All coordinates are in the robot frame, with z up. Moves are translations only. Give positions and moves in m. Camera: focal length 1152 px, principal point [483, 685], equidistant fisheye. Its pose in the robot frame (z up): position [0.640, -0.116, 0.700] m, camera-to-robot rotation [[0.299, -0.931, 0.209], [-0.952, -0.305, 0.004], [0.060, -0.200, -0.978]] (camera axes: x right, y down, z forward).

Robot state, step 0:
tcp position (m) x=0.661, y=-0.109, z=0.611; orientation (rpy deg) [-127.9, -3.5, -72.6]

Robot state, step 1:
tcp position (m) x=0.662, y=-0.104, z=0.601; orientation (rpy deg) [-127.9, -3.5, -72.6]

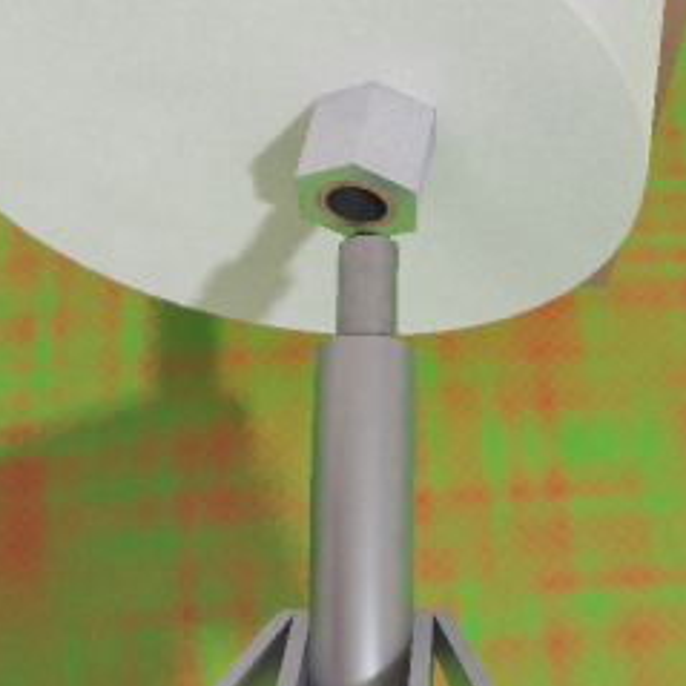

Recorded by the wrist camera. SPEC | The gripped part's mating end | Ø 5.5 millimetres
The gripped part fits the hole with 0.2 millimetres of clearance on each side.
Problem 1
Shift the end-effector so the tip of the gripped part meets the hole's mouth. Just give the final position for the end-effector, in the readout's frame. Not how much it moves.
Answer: x=0.665, y=-0.102, z=0.602
